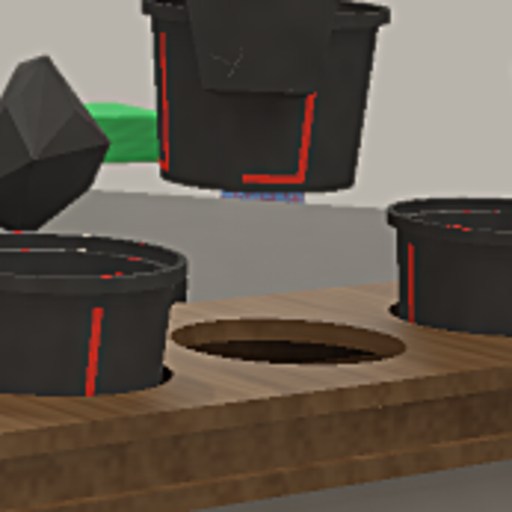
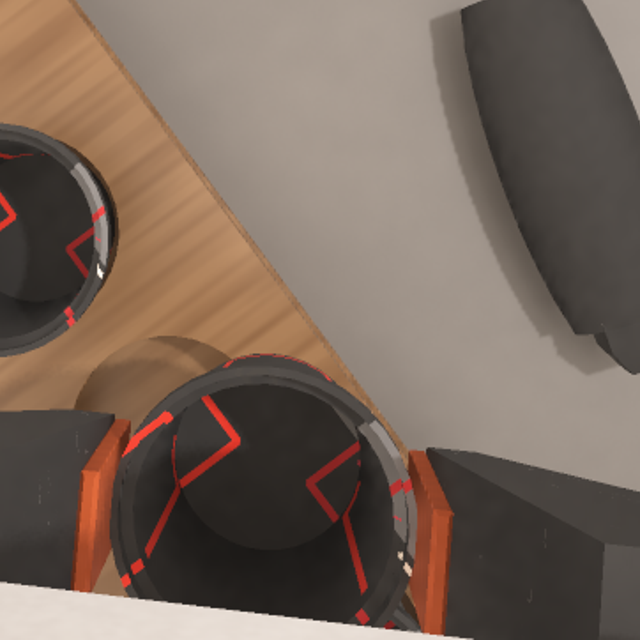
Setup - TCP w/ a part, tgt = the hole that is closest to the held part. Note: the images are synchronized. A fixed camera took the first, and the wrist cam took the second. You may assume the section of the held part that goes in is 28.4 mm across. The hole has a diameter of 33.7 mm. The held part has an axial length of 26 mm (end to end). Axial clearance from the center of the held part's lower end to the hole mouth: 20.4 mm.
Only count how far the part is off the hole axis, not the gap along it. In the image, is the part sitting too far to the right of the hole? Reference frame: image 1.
No

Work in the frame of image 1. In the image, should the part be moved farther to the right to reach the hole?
Yes

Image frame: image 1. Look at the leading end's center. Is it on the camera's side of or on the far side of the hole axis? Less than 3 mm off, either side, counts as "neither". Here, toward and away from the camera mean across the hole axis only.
far side

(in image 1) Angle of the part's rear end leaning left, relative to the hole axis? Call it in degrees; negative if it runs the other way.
0.0

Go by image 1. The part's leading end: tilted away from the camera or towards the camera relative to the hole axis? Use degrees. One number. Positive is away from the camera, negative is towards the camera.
0.0
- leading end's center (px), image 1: [257, 180]
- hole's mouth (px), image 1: [288, 340]
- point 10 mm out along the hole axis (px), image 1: [291, 271]
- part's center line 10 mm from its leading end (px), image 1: [260, 111]
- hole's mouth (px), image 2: [168, 437]
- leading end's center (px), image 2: [267, 453]
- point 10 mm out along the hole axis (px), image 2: [160, 457]
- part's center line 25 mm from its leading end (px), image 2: [261, 520]
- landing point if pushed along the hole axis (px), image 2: [270, 414]
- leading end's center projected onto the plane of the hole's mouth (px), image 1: [250, 317]
